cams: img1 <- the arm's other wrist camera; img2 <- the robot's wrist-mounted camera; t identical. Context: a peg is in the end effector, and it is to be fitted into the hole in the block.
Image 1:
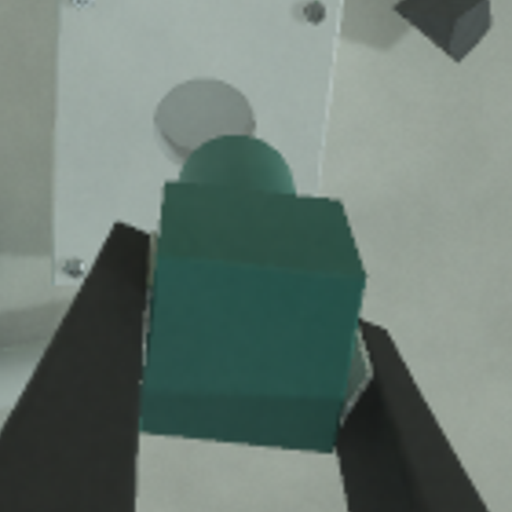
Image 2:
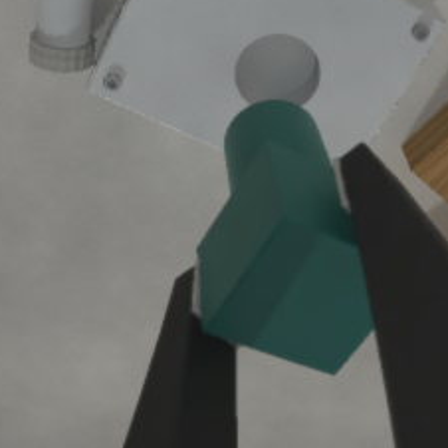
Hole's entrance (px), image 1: (204, 126)
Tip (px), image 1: (235, 189)
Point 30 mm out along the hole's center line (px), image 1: (206, 192)
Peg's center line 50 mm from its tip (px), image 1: (246, 342)
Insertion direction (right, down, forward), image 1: [0.00, -0.34, 0.94]
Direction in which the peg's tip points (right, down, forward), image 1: [0.02, -0.28, 0.96]
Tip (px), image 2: (272, 143)
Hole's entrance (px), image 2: (277, 74)
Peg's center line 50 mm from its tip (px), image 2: (309, 289)
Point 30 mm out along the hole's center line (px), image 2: (286, 130)
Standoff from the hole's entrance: 27.3 mm
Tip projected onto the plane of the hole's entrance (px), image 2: (266, 91)
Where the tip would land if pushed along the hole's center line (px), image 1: (229, 129)
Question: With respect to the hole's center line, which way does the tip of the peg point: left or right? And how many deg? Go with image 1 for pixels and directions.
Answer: Right, 1 degree
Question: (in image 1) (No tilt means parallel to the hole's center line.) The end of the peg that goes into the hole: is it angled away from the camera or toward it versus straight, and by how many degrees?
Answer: Away from the camera, 4°
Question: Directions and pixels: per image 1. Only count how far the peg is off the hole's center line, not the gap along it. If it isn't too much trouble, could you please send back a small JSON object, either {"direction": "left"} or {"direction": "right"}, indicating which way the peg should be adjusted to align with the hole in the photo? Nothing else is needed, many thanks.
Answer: {"direction": "left"}
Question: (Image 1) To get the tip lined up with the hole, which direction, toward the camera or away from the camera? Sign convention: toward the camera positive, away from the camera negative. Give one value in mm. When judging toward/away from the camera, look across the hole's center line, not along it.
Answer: 1.2
